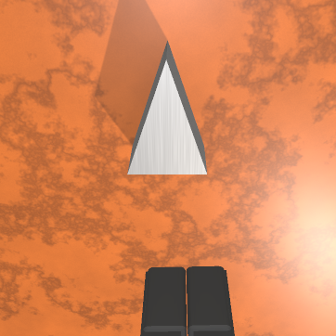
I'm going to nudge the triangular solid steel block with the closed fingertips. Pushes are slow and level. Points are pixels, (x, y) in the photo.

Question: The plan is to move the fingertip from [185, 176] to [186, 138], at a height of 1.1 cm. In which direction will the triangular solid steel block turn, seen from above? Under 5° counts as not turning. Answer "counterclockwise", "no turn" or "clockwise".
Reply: counterclockwise
